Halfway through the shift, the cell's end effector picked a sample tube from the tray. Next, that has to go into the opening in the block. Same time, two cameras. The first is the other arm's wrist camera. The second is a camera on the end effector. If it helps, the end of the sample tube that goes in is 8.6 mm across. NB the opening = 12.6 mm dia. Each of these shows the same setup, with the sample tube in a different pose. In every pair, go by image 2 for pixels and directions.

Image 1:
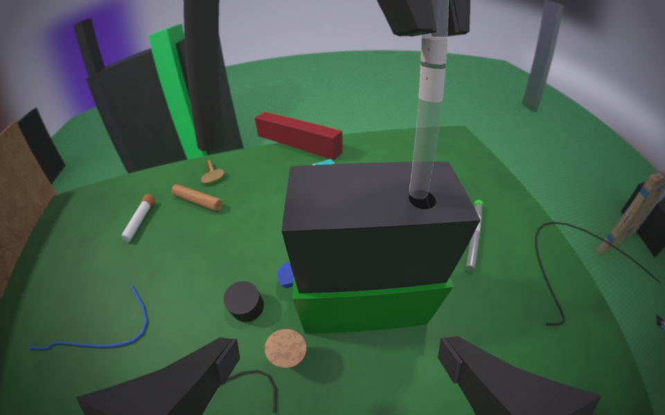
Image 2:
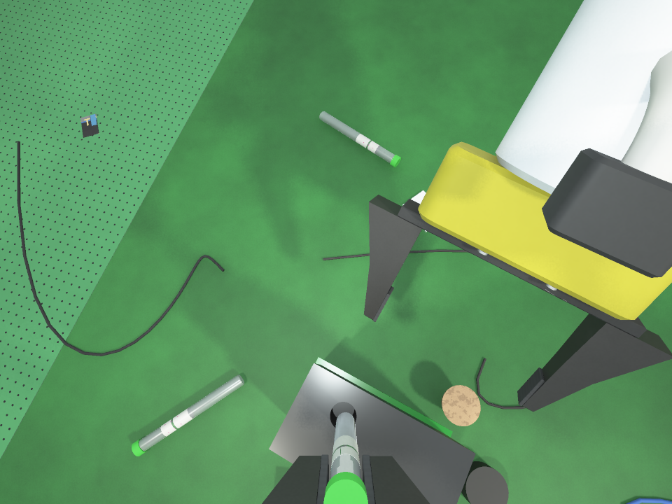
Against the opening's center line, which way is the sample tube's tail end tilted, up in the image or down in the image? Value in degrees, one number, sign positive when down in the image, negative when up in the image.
+4.4

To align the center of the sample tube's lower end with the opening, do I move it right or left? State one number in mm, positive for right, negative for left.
-1

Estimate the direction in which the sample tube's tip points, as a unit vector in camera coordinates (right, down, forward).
[0.02, 0.23, 0.97]

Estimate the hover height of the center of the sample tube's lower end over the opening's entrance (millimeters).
2

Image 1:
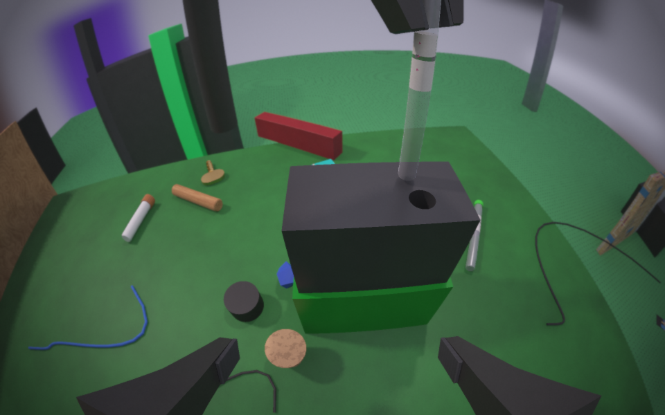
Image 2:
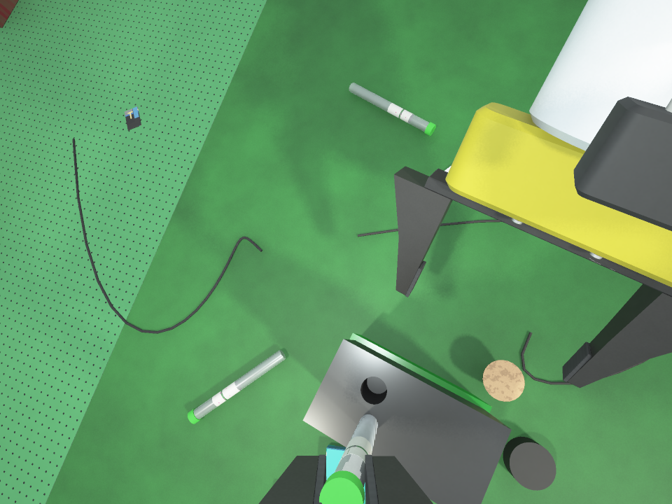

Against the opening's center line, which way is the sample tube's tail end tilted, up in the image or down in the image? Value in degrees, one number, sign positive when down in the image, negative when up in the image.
0.0

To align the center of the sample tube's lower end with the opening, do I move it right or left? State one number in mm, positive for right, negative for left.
+3

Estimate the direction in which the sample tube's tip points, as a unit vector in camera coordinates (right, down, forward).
[0.16, 0.24, 0.96]

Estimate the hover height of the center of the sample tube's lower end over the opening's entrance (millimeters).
2

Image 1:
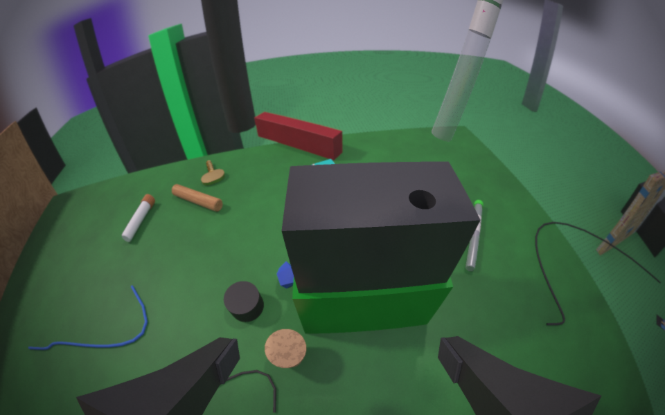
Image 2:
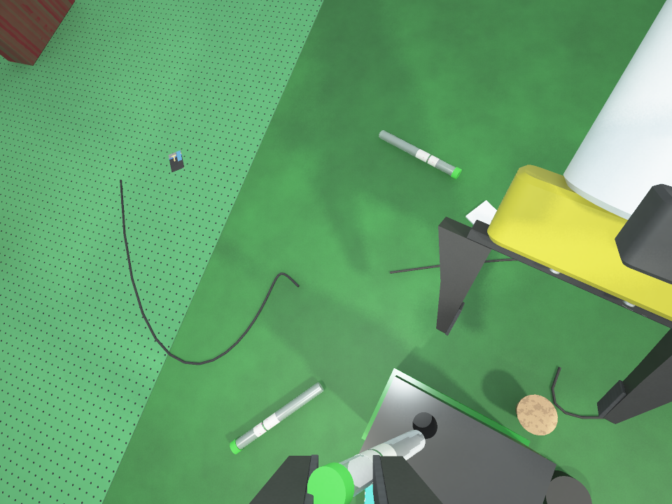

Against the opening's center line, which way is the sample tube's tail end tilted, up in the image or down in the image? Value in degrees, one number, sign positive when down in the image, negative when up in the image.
-1.4

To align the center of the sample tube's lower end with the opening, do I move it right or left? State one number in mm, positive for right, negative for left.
+6

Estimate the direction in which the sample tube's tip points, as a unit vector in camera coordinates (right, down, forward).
[0.43, 0.30, 0.85]

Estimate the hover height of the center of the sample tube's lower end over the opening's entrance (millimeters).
29

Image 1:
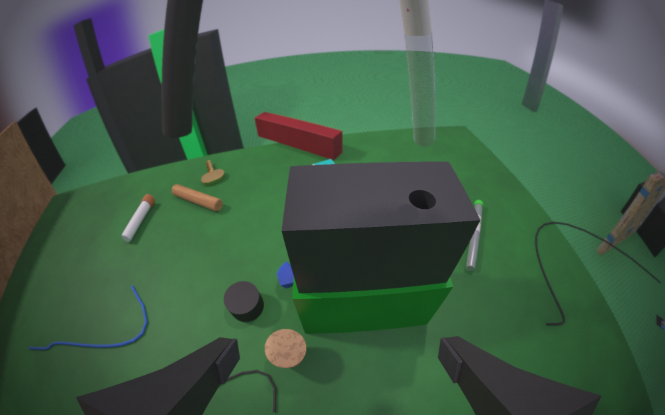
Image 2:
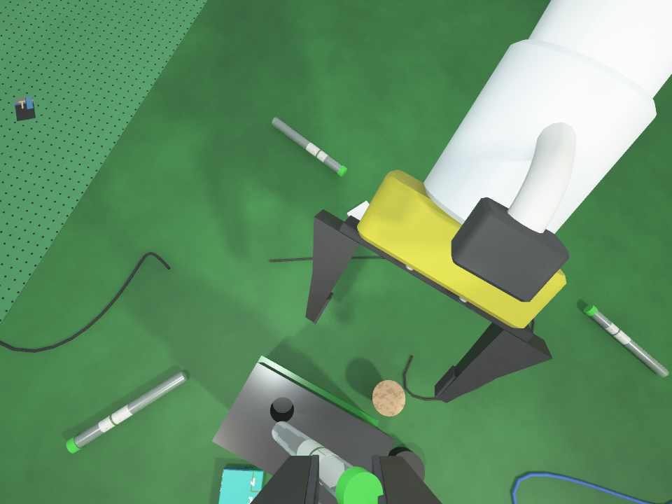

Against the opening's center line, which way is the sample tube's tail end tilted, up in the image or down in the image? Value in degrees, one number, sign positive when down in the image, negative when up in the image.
+0.4

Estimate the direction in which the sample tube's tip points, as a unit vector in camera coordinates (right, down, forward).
[-0.36, 0.26, 0.90]

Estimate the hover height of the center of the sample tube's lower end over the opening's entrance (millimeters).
27

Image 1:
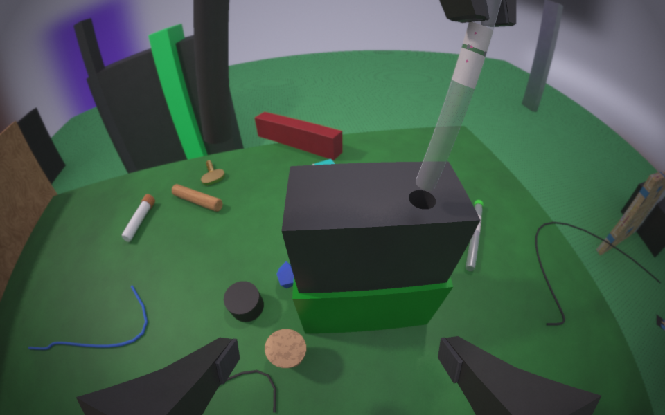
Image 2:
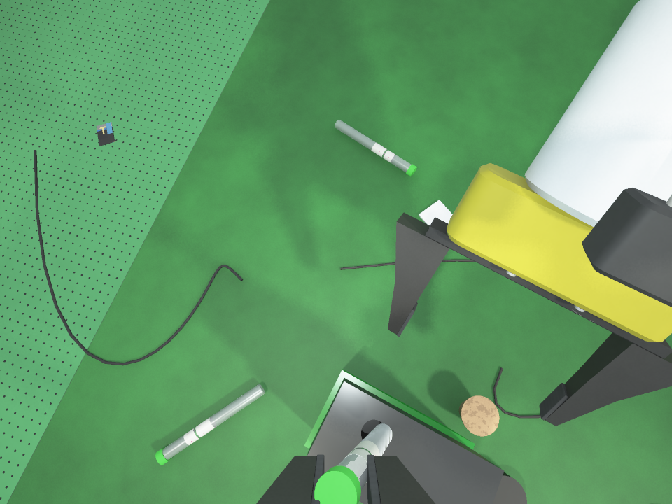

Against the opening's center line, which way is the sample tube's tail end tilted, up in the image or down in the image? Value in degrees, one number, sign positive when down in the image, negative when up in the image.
-0.5

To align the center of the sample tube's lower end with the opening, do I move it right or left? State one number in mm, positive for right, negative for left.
-3

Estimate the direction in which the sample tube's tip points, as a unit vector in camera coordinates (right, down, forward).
[0.25, 0.29, 0.92]

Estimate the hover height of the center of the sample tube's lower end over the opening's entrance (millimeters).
11
